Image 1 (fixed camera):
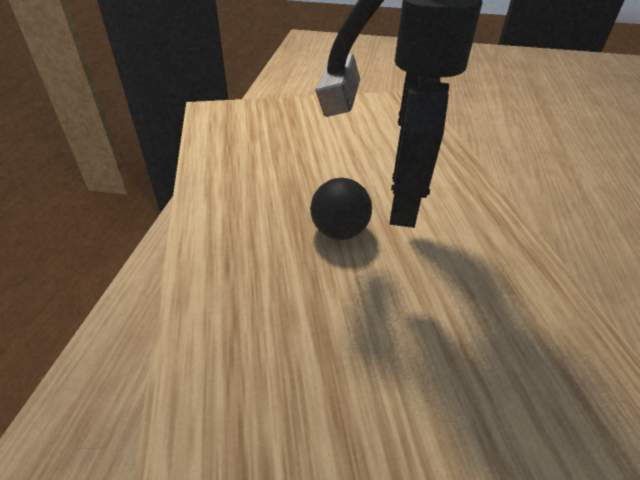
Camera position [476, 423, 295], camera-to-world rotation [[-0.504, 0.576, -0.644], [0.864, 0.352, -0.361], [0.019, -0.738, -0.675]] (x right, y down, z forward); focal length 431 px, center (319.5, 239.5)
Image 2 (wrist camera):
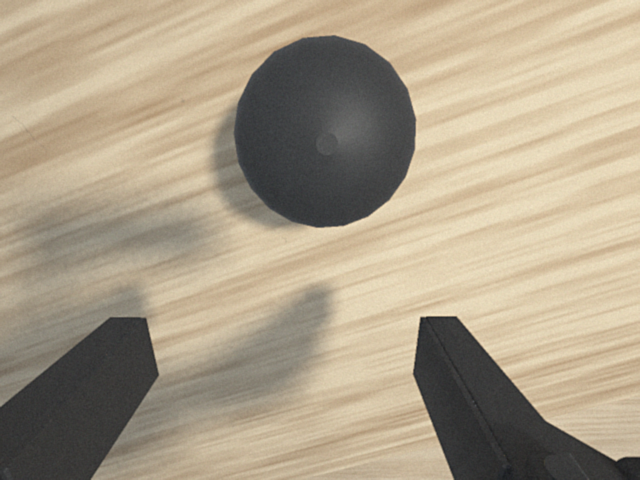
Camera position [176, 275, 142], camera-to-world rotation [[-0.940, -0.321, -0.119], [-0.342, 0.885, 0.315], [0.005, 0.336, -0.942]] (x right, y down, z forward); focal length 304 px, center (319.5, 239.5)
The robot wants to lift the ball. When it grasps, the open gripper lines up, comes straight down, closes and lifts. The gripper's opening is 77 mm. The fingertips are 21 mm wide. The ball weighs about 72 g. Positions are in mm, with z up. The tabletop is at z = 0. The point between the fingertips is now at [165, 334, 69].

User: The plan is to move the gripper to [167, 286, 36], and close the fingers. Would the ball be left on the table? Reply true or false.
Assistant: false

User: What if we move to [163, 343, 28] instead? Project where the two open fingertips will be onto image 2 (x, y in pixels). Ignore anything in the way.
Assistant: [203, 299] and [382, 299]

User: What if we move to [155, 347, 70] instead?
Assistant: [175, 390] and [425, 388]
